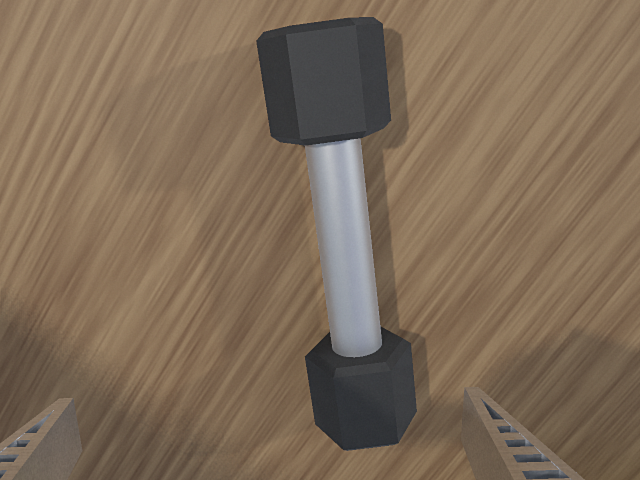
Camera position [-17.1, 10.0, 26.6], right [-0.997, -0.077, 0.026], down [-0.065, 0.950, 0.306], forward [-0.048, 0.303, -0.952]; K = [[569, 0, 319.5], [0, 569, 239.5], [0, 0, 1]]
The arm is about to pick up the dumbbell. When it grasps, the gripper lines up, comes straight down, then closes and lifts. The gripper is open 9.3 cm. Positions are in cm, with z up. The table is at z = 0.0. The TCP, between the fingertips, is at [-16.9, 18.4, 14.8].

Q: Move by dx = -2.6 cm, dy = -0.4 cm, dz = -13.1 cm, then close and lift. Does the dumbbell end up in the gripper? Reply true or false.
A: true
